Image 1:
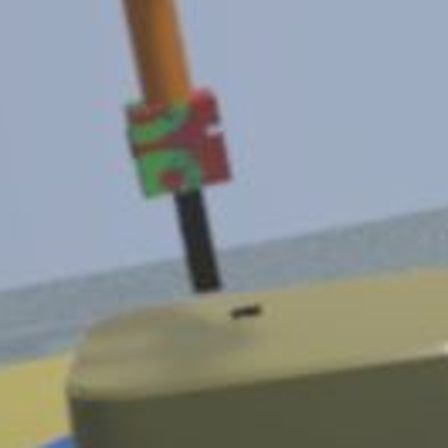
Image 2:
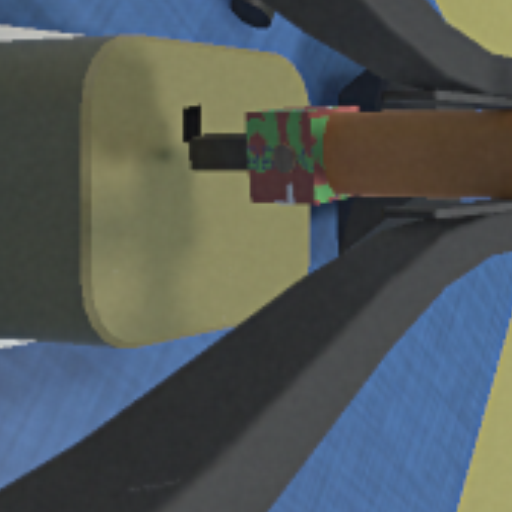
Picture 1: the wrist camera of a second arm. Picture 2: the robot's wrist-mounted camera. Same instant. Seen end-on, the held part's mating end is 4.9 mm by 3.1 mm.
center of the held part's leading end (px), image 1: [206, 289]
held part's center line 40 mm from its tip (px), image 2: [470, 154]

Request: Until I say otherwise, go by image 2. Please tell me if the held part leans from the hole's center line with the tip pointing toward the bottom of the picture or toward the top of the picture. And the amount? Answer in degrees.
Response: up, 0.1 deg
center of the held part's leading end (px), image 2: [196, 153]
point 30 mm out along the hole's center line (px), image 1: [213, 53]

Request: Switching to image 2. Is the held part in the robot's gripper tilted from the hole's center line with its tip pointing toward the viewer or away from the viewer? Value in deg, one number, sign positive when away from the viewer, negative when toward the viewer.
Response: 4.0

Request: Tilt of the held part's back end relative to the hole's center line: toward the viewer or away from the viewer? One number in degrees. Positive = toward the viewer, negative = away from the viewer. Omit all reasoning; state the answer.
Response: 4.0
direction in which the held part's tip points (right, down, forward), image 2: [-0.89, 0.00, 0.45]
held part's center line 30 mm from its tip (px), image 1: [154, 27]
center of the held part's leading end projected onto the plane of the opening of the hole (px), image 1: [211, 324]
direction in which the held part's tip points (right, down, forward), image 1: [0.17, 0.98, 0.11]
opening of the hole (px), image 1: [246, 311]

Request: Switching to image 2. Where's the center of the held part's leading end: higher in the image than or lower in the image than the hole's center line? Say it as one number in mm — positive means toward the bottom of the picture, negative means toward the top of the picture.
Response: 3.6

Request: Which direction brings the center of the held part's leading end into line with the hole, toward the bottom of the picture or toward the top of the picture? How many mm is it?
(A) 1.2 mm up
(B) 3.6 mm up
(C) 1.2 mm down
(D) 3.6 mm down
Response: B

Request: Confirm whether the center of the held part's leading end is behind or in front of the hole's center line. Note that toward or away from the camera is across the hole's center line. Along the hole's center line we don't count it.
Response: in front
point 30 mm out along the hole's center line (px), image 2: [391, 122]
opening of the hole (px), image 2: [191, 125]
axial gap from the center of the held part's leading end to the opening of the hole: 4.0 mm
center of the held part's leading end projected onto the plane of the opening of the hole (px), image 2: [171, 153]
